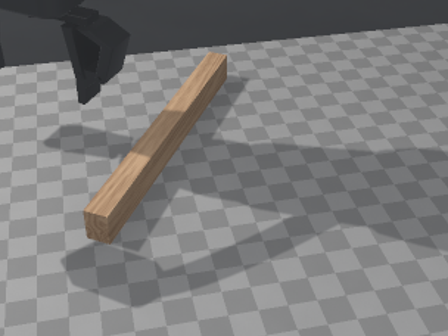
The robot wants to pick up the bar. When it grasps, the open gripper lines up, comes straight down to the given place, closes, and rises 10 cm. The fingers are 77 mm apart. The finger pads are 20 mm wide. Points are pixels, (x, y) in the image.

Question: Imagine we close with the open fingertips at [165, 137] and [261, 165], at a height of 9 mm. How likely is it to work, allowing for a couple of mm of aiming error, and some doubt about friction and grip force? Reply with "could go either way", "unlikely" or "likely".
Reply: unlikely
